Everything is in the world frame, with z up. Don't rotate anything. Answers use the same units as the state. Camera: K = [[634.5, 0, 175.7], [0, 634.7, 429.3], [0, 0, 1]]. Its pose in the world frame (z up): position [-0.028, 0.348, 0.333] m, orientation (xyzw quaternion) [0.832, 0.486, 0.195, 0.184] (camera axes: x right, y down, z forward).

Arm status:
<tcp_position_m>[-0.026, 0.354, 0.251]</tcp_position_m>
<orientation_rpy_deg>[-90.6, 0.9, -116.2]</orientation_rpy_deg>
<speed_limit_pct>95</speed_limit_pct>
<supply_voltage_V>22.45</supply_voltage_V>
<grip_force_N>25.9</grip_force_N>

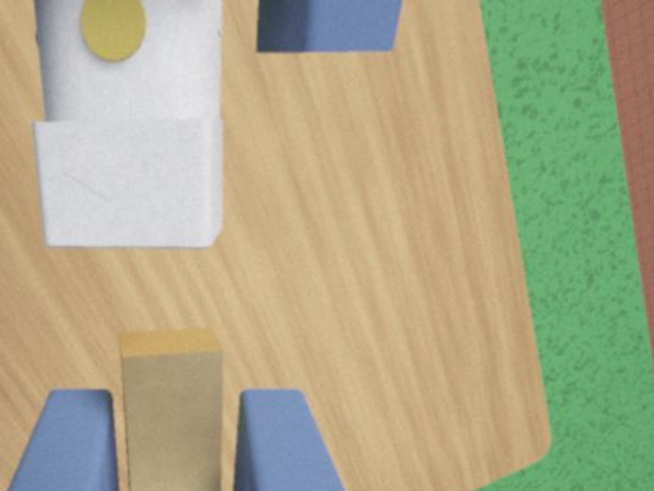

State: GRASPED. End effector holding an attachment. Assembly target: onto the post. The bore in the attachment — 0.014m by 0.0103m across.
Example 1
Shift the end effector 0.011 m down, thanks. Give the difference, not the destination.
[0.000, 0.000, -0.011]
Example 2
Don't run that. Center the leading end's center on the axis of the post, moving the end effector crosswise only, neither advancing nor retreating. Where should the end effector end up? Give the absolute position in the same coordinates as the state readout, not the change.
[-0.024, 0.357, 0.248]
